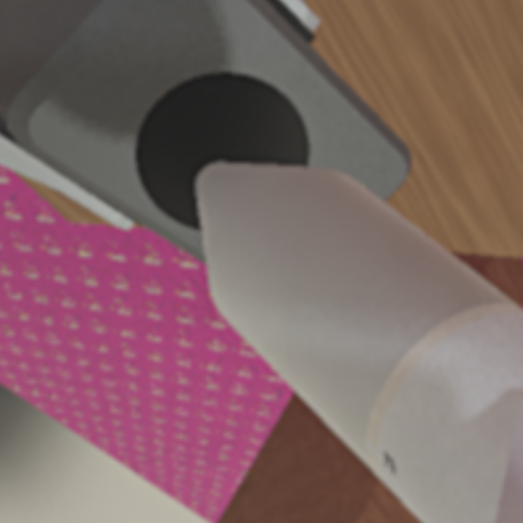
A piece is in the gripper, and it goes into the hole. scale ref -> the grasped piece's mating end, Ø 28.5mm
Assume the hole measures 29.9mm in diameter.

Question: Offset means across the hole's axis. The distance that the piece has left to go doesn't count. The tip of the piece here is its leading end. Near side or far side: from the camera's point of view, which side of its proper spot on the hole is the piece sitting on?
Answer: Near side

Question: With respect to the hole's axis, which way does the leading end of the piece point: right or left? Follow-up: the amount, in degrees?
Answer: Left, 8°

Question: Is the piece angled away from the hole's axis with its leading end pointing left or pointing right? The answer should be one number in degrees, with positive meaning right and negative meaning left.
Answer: -8

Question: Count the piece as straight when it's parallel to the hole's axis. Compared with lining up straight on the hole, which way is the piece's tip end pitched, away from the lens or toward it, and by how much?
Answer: Toward the lens, 3°

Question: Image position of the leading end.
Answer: (217, 183)

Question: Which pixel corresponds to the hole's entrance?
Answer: (227, 156)

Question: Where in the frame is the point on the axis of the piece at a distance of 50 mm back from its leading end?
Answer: (395, 342)

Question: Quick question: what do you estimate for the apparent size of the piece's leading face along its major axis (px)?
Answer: 44 px

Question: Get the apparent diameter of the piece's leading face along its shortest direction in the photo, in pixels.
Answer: 39 px

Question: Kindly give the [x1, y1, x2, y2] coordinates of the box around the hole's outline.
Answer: [134, 72, 309, 232]

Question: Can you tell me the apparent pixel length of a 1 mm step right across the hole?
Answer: 5.8

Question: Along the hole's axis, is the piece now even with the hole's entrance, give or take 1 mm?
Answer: No

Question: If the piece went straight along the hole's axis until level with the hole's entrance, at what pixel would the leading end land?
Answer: (193, 150)

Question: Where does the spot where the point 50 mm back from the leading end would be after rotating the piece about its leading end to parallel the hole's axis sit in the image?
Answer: (346, 361)
